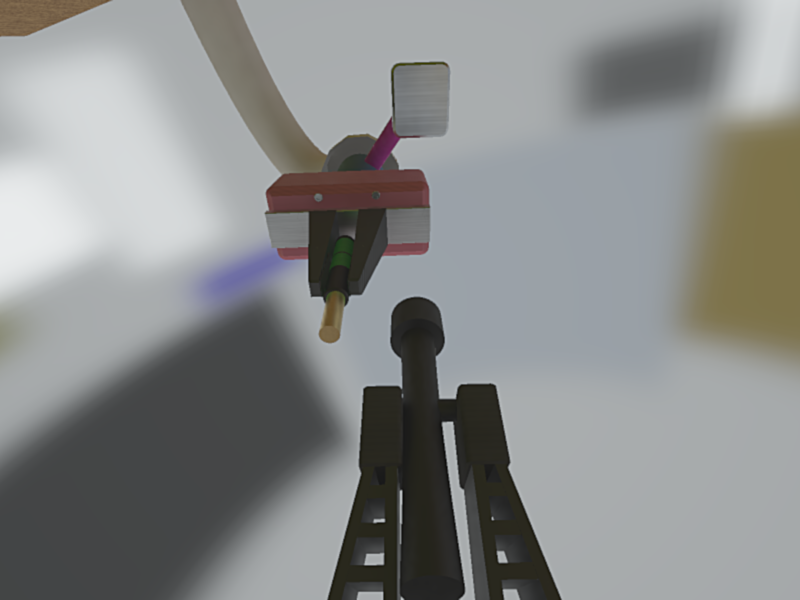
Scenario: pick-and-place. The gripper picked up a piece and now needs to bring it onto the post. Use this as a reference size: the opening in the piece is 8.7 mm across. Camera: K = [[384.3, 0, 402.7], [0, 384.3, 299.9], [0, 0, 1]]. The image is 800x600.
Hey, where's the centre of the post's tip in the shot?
(329, 334)
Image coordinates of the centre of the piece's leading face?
(416, 317)
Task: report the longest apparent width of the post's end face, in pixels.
22 px
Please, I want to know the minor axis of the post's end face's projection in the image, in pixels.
17 px
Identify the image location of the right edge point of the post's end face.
(340, 334)
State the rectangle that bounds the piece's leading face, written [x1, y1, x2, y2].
[391, 296, 441, 338]
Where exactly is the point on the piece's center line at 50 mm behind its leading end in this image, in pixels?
(422, 426)
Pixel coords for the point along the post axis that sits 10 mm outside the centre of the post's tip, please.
(326, 351)
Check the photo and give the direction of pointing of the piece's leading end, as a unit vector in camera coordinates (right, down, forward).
[0.00, -0.51, 0.86]
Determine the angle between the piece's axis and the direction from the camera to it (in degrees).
33°
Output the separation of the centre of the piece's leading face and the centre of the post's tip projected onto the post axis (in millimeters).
1.1 mm
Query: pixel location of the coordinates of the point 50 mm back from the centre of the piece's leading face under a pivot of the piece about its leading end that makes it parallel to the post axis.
(433, 425)
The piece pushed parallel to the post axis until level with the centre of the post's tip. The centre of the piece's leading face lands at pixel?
(415, 316)
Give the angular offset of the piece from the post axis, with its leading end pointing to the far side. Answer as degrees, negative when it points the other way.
0
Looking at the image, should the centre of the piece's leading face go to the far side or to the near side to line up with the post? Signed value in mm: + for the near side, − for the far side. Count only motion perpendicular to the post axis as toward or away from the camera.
-8.8
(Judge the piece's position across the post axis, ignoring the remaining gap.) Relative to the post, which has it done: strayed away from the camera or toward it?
toward
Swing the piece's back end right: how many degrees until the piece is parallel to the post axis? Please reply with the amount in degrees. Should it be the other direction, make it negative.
3
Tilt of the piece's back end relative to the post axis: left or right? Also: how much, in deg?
left, 3°
